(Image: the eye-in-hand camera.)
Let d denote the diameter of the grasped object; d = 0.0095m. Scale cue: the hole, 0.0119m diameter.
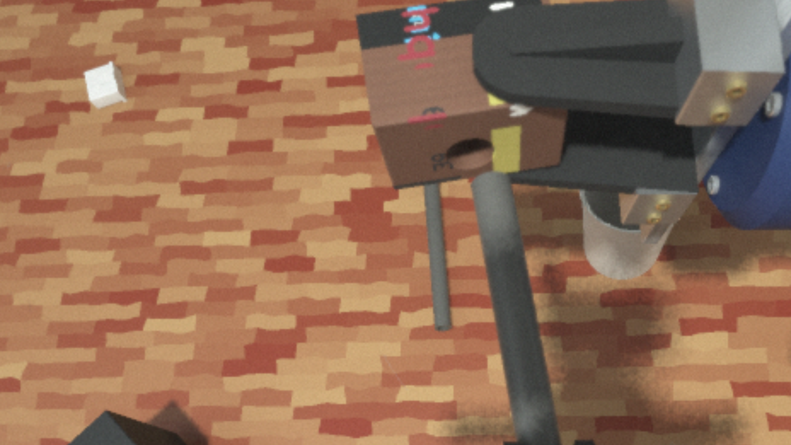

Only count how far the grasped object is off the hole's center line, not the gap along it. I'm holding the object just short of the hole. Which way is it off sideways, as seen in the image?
Right.
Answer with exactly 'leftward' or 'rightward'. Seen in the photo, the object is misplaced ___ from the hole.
rightward
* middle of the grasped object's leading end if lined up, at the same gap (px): (477, 193)
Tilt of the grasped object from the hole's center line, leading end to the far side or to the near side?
far side
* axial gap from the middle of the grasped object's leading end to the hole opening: 10.7 mm
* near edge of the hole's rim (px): (467, 140)
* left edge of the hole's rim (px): (446, 158)
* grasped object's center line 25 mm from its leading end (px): (508, 280)
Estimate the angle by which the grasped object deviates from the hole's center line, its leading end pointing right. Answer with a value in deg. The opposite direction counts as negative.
0
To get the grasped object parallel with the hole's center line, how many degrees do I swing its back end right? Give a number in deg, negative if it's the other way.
0
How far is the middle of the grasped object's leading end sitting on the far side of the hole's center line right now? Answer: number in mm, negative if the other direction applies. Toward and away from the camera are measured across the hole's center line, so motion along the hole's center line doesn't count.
-3.6
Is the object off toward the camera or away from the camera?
toward the camera
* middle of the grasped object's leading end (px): (490, 183)
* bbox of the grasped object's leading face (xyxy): [470, 171, 510, 194]
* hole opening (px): (470, 154)
